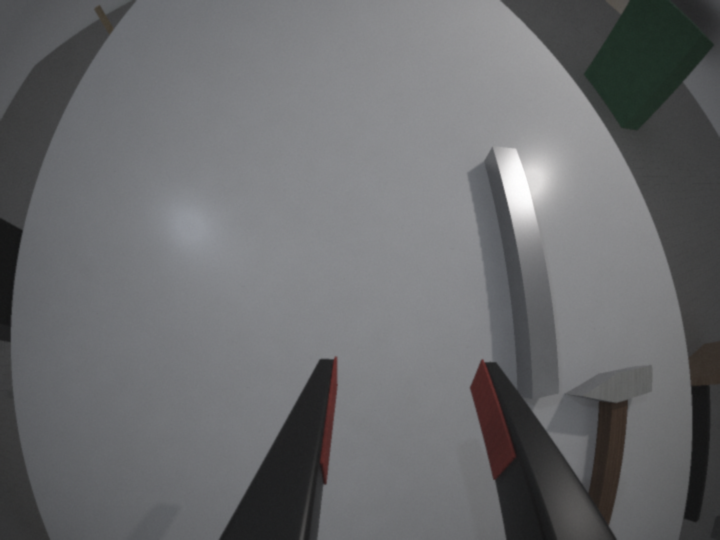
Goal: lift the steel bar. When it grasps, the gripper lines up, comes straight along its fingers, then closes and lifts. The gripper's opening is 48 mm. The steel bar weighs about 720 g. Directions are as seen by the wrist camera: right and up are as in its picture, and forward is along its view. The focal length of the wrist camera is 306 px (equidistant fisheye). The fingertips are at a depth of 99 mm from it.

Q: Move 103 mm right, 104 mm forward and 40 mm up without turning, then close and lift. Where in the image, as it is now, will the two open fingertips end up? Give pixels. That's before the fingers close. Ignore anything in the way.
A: (494, 262) and (549, 265)

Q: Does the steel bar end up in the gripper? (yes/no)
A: yes
